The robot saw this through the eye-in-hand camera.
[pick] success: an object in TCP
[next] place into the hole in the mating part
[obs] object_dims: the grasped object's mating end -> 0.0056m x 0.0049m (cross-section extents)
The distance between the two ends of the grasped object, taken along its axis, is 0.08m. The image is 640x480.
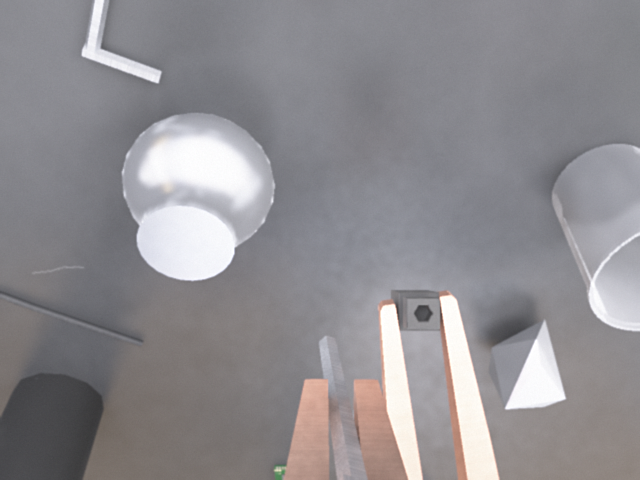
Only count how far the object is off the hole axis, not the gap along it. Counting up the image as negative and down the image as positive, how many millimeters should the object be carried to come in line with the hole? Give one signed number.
-8 mm

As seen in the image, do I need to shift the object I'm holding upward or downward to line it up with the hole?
upward

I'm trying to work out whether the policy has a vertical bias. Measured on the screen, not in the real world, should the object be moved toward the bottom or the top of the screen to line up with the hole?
Top

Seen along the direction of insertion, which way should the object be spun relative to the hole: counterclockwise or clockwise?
It should be spun counterclockwise.

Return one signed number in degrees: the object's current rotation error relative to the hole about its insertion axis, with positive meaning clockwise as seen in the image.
17

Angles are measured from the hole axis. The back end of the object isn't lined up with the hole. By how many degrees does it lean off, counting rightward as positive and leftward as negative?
+3°

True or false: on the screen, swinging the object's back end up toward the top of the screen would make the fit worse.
False

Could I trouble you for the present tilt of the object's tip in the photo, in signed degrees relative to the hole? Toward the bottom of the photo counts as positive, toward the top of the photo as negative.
-11°

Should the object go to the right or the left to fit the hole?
It should go to the right.
